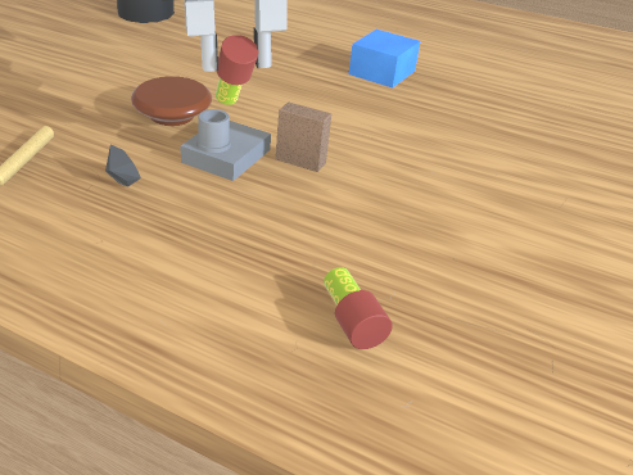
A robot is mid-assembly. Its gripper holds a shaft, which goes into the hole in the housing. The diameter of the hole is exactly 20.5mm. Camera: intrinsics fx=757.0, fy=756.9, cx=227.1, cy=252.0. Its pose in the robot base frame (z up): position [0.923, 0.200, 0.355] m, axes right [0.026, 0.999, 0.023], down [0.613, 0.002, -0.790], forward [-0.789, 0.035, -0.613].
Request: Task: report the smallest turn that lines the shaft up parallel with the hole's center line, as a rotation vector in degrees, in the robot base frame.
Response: [9, -24, 0]
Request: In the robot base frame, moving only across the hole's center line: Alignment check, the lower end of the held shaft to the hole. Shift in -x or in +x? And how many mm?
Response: Hard to tell from this view: somewhere between 3.0 mm -x and 7.0 mm +x. A closer look or another angle would help.
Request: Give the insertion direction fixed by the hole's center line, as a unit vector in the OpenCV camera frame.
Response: [-0.02, 0.79, 0.61]
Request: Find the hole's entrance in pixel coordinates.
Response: (214, 116)
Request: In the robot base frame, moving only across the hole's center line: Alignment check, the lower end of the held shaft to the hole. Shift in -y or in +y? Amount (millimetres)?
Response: -y, 10.1 mm
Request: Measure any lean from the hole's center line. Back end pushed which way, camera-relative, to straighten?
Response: Away from the camera.
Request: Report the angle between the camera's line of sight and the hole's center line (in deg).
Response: 62°
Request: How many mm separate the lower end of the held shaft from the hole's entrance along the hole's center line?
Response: 17.7 mm
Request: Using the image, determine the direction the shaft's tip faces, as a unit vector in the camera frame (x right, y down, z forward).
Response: [-0.19, 0.47, 0.86]
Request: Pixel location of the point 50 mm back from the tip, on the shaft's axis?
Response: (237, 57)
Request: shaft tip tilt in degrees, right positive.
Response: -10
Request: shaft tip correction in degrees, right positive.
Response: 10
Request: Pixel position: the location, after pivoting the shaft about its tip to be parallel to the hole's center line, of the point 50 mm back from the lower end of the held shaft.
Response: (227, 41)
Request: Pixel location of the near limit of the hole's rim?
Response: (213, 121)
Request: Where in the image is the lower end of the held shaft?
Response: (226, 97)
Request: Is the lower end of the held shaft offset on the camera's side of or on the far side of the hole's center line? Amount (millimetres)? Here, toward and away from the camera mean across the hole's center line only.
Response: Hard to tell from this view: probably between 6.0 mm to the camera's side and 4.0 mm to the far side. I'd look again from closer, or from another side.
